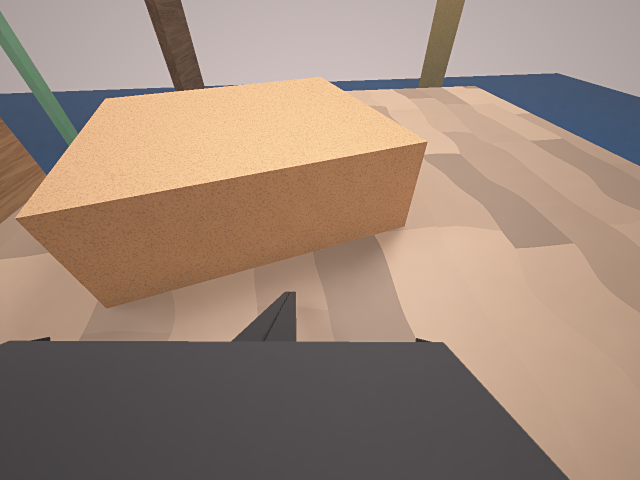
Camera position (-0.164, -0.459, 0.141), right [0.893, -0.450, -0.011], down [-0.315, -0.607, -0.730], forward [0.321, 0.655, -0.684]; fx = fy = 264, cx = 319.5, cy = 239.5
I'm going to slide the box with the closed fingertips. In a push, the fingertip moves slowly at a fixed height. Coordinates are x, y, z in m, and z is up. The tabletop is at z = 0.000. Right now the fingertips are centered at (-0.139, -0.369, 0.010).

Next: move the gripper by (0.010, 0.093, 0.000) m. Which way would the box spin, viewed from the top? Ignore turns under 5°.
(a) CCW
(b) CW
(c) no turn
c

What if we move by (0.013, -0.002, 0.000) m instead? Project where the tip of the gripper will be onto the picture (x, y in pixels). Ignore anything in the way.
(312, 290)

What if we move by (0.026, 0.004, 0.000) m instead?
(326, 275)

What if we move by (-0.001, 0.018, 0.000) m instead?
(278, 275)

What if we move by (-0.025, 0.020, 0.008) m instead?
(236, 279)
